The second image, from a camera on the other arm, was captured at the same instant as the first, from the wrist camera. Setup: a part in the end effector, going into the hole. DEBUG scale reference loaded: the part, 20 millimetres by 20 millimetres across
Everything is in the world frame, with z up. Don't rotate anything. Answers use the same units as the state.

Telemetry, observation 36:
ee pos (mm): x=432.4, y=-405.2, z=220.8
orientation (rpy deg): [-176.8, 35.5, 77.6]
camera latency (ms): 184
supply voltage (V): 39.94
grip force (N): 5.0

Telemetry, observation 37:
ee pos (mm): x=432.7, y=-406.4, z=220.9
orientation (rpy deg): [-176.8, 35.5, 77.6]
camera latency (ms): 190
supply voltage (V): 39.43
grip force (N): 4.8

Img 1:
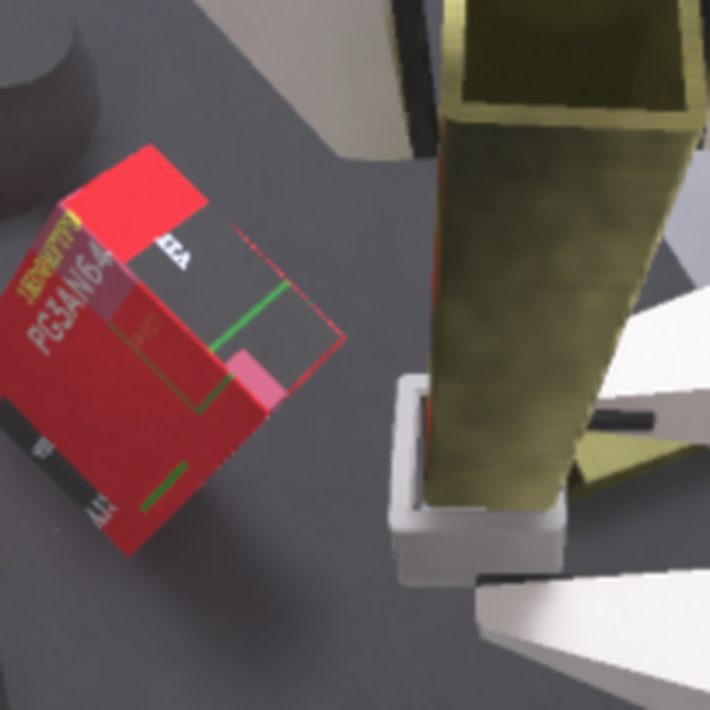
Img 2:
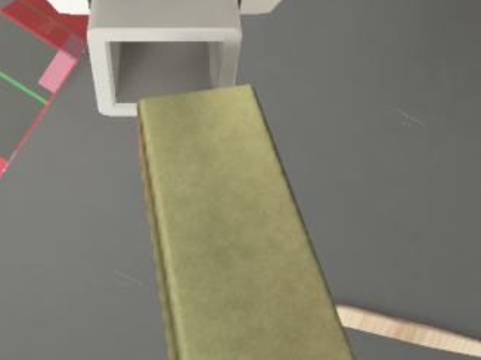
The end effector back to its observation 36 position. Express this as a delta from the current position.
x=-0.3, y=1.2, z=-0.1
